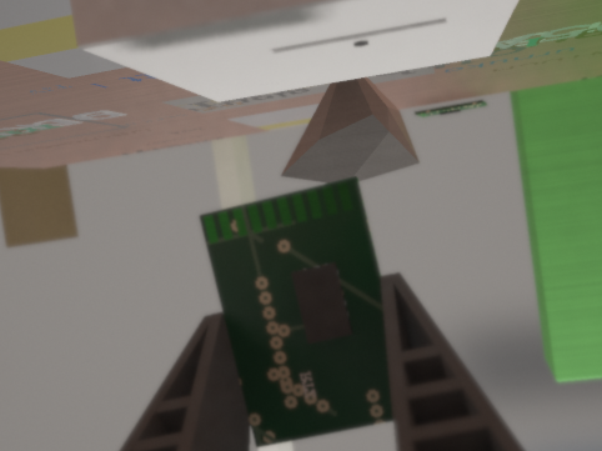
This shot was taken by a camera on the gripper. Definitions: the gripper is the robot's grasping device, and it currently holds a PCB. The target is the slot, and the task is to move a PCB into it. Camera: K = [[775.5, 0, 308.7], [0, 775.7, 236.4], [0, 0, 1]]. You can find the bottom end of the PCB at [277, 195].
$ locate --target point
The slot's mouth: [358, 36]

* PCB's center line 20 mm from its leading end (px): [313, 345]
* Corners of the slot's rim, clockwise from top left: [270, 49], [447, 17], [446, 22], [274, 53]
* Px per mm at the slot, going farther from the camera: 1.7
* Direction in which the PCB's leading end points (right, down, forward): [-0.24, -0.97, -0.03]
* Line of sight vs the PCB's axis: 88°
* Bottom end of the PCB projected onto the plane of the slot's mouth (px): [256, 52]
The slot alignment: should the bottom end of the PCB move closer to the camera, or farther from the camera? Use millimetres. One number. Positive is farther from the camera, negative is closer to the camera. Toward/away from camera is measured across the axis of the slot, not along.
-0.3
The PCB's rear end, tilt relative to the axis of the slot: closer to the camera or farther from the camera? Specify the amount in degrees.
1° closer
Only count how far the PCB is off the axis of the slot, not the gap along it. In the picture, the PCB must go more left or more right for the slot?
More right
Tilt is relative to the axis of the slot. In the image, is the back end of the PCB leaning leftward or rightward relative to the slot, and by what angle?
Rightward, 5°
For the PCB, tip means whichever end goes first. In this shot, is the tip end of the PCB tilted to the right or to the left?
It's tilted to the left.
